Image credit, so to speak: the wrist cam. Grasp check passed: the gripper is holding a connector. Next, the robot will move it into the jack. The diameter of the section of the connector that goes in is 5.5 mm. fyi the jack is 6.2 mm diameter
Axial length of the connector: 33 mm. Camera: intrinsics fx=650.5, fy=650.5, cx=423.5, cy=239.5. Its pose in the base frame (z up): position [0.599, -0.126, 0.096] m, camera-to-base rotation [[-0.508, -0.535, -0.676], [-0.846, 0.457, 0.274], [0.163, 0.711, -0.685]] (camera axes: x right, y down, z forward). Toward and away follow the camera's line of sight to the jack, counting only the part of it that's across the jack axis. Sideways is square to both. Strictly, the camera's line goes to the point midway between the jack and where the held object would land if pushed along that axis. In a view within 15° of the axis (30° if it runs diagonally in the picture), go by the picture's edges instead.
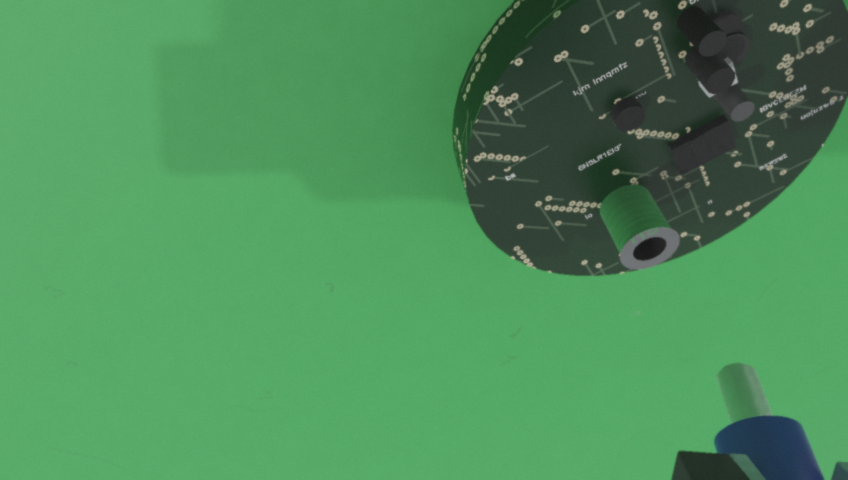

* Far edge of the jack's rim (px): (654, 257)
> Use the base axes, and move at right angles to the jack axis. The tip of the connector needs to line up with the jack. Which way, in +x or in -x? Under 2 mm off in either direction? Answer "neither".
neither
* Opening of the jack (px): (649, 248)
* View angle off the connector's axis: 58°
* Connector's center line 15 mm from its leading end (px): (767, 464)
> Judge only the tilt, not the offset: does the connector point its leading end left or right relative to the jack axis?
Right
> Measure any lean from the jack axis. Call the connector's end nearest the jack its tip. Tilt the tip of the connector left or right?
Left
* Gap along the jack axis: 27.2 mm
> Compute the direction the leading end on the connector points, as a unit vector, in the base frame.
[-0.13, -0.16, -0.98]
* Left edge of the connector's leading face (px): (721, 373)
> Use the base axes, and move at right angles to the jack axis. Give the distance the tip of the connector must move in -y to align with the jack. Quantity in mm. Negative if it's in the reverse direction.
-2.2
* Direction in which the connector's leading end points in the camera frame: [0.04, -0.70, 0.71]
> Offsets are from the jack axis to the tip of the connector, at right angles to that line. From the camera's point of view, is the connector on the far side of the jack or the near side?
The near side
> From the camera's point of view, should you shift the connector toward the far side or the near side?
The far side
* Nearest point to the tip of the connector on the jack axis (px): (721, 377)
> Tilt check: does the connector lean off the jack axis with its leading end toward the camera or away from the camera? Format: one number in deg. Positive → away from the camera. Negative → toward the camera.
8
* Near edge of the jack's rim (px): (644, 239)
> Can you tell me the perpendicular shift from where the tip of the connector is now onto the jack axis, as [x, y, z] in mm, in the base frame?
[-0.7, 2.2, 0.0]
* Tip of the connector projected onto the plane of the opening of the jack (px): (659, 241)
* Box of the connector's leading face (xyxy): [720, 362, 747, 377]
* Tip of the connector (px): (734, 370)
